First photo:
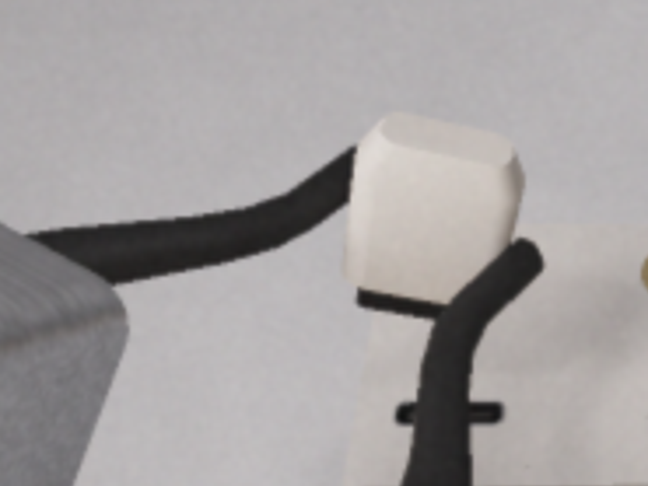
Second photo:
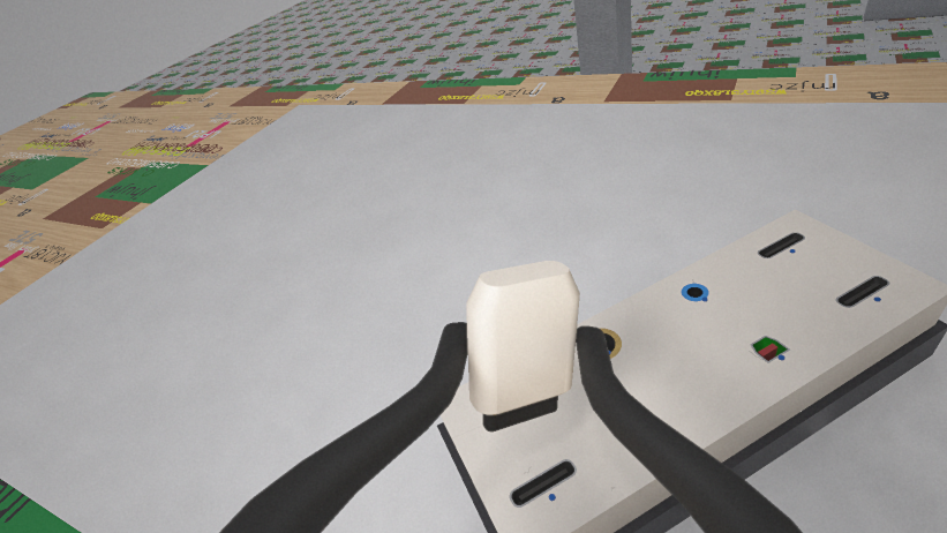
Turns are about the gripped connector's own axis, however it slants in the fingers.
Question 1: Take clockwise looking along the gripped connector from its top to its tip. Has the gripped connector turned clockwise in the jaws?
no
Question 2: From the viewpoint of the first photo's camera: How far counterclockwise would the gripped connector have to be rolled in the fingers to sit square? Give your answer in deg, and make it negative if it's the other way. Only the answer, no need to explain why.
-28.2
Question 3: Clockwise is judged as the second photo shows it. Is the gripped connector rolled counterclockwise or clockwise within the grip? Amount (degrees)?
counterclockwise, 28.2 degrees
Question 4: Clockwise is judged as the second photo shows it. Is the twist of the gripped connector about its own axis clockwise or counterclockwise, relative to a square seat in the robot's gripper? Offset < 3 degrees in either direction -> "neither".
counterclockwise
